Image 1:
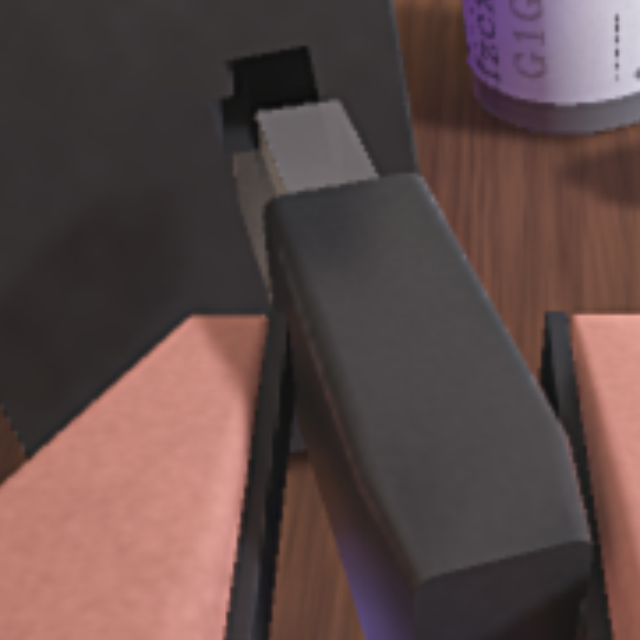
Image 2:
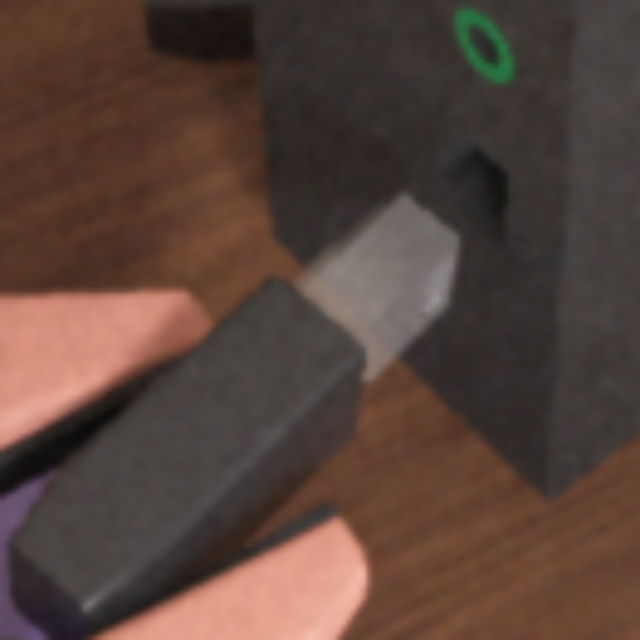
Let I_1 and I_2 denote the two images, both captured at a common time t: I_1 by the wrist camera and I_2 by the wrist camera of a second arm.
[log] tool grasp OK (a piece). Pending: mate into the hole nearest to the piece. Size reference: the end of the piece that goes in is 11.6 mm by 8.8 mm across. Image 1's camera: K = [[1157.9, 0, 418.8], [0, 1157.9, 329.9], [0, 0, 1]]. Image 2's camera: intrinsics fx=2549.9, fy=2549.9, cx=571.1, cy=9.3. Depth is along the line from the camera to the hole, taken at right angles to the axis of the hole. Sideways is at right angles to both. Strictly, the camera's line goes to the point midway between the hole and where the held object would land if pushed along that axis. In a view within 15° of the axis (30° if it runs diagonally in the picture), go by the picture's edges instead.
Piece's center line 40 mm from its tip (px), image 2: (112, 549)
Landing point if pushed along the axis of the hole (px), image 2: (489, 204)
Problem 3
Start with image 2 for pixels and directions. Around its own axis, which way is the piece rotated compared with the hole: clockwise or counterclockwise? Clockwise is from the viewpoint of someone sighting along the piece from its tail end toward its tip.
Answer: Clockwise
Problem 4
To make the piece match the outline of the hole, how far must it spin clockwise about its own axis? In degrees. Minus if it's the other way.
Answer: -7
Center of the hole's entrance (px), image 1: (281, 115)
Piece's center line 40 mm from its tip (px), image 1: (457, 536)
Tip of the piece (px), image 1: (303, 168)
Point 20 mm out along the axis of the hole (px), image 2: (312, 310)
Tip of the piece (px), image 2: (428, 247)
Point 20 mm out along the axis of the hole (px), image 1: (296, 257)
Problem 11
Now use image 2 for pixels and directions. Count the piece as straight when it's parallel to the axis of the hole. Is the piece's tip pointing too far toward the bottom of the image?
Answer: No
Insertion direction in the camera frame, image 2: [0.73, -0.49, 0.47]
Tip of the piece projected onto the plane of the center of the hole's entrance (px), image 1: (296, 119)
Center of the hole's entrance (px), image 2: (481, 191)
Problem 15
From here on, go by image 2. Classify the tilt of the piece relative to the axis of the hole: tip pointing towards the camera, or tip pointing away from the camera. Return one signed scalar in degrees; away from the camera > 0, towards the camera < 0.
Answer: 4
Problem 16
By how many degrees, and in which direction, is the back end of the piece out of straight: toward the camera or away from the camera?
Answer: 4°, toward the camera
